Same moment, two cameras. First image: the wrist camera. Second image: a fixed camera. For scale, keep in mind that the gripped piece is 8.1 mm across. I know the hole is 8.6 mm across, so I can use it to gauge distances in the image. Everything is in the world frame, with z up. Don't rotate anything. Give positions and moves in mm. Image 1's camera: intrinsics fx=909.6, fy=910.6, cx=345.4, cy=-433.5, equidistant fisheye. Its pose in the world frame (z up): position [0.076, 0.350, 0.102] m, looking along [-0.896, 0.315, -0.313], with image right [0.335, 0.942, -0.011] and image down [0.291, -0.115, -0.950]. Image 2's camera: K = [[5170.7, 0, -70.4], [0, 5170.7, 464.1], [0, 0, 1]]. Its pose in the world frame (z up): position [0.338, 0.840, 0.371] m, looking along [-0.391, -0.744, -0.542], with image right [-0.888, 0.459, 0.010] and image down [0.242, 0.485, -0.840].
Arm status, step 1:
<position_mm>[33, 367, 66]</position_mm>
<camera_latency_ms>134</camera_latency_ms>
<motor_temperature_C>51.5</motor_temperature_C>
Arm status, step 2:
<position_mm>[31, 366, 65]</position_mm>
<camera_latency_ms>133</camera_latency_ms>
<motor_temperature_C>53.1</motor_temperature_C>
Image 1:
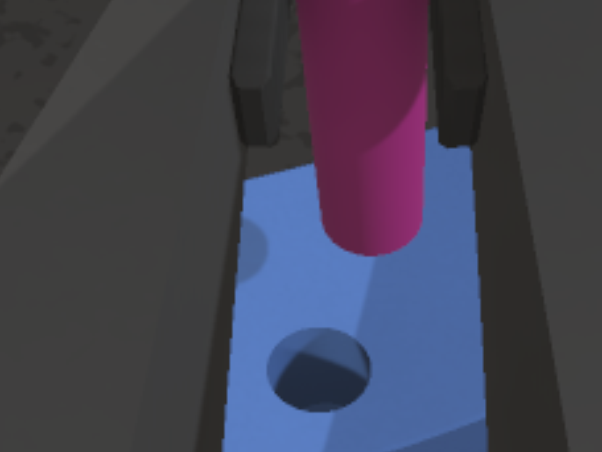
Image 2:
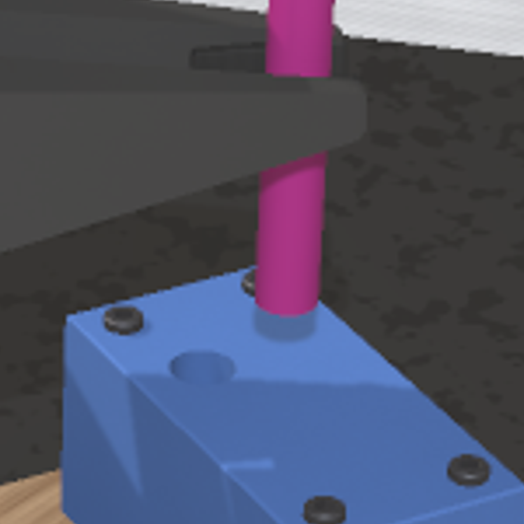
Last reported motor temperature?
53.1 C
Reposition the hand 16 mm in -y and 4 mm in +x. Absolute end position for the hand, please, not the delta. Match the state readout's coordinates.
[35, 350, 65]
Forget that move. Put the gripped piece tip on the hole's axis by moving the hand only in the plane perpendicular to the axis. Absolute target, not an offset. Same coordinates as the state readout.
[38, 359, 65]
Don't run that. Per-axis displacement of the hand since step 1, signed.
[-2, -1, -1]
